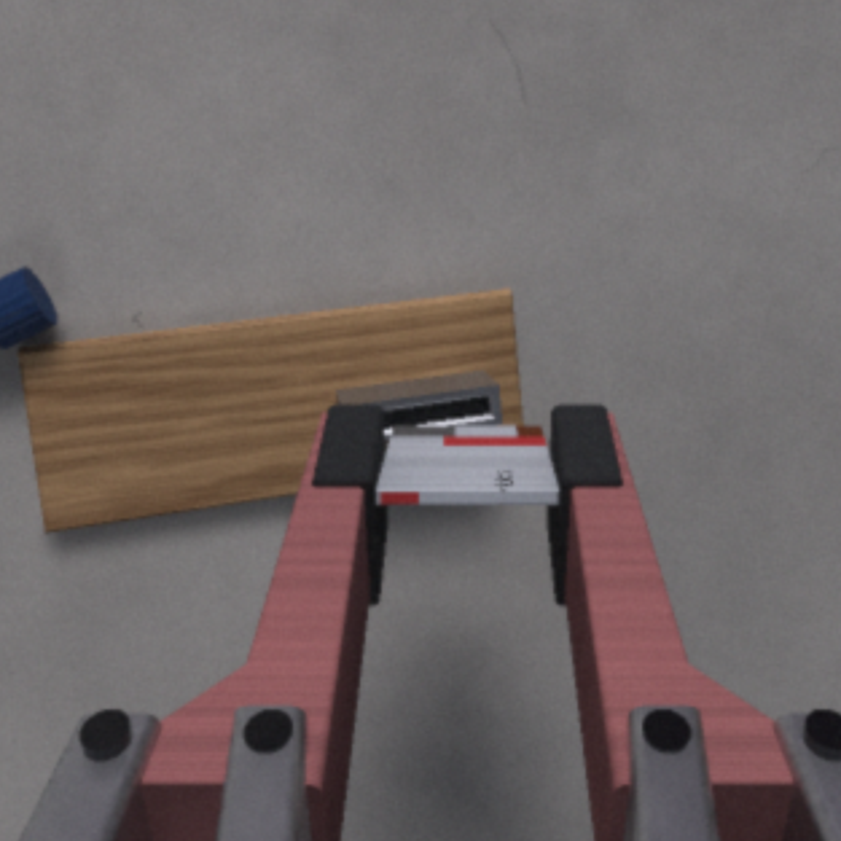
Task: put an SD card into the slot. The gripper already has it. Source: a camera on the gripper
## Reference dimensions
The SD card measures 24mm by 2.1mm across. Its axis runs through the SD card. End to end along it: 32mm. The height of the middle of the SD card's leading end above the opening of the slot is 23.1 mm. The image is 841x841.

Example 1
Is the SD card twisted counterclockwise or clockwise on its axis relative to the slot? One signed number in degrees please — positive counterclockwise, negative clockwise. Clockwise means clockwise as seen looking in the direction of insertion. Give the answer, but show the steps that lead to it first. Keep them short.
Across its leading end, its midline runs from (393, 431) to (541, 431)
Matched to the slot, that would run from (394, 438) to (540, 425)
So it's rolled about 5° clockwise
Answer: -5
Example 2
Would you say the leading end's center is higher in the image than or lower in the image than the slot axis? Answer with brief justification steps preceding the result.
Leading end at (467, 431), slot at (423, 415)
Gap along the axis ≈ 23.1 mm
Pushed straight in, it lands at (442, 399)
Its miss has a component of 14.9 px up in the image
Scale that way ≈ 5.29 px/mm
Offset = 14.9 / 5.29 = 2.8 mm
Answer: Higher
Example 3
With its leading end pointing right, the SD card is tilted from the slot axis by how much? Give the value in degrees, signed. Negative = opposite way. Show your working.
Leading end at (467, 431)
30 mm back along its center line: (467, 493)
If it were straight, that would be at (512, 489)
The difference has a component of 44.5 px left
At about 7.32 px/mm, that's 44.5 / 7.32 = 6.1 mm
Its rear end leans asin(6.1 / 30) = 12° that way, so its leading end points right
Answer: +12
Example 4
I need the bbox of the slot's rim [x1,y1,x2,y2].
[353, 396, 491, 435]
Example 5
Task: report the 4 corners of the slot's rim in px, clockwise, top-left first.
(353, 415), (489, 396), (491, 415), (355, 435)
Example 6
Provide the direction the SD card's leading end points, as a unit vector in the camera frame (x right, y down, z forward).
[0.00, -0.12, 0.99]
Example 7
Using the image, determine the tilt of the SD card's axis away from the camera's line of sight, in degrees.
16
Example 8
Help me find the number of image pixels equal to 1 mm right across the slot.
5.4
